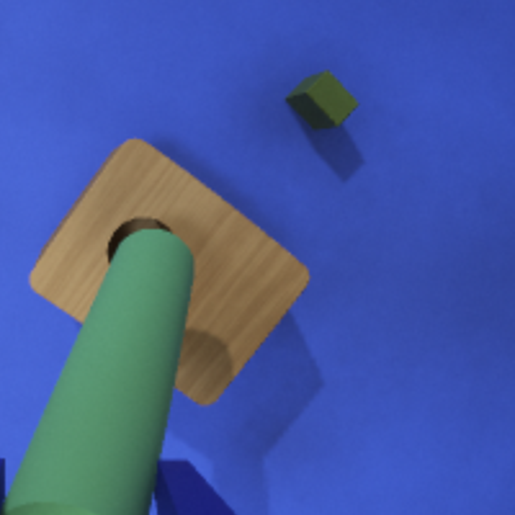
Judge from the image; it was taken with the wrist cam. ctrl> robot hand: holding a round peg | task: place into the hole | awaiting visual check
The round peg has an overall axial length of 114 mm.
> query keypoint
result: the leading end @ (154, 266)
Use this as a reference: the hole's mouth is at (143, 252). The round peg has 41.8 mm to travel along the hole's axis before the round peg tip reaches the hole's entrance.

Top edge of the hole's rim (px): (144, 217)
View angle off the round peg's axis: 24°
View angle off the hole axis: 9°
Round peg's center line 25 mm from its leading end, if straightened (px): (165, 279)
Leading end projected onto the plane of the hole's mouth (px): (140, 250)

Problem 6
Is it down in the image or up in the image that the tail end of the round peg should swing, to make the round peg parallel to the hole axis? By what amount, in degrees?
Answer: 16° up

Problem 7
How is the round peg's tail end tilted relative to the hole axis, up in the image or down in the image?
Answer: Down

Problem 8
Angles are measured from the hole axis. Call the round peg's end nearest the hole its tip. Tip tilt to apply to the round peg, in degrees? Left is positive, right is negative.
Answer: +13°

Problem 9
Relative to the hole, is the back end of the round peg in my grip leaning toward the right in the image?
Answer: No
